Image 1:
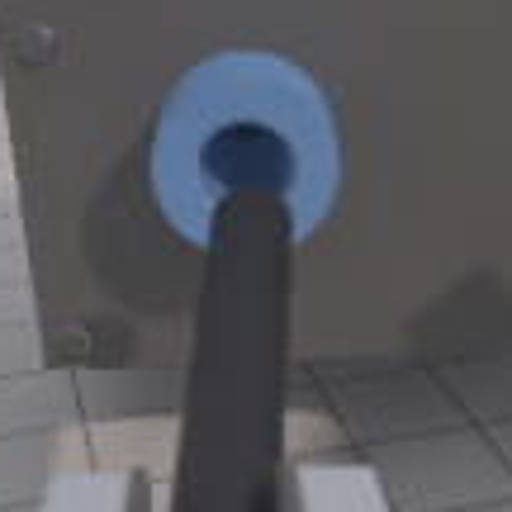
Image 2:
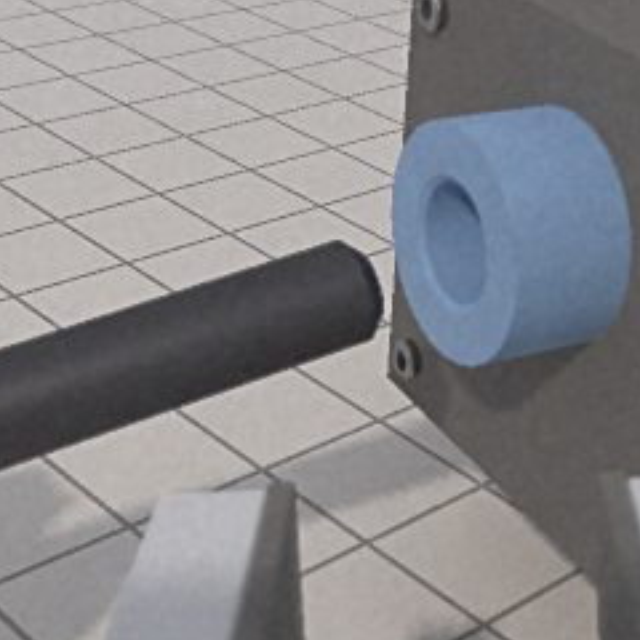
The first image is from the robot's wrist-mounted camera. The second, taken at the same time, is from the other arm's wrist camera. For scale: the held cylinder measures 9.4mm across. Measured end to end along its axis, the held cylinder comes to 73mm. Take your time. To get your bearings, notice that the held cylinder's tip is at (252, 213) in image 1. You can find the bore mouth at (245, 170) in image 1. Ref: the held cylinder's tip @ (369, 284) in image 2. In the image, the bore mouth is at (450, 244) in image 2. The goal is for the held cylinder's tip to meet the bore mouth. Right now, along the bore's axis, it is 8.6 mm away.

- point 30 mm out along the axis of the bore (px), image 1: (242, 274)
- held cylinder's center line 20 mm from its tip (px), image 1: (242, 321)
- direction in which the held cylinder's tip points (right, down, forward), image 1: [0.06, -0.65, 0.76]
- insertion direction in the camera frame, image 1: [0.01, -0.49, 0.87]
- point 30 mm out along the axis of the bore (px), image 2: (132, 299)
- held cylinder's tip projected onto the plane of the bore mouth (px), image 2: (452, 269)
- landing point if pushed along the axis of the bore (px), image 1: (252, 187)
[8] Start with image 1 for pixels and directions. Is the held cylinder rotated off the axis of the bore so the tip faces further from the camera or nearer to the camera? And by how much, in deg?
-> 11.2° nearer
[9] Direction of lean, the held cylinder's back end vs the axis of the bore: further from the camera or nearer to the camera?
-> further
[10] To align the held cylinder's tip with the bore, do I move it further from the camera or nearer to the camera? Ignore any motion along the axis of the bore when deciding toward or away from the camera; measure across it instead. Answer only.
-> nearer
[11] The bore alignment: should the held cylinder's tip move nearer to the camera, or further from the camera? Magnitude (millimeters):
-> 2.1 mm nearer
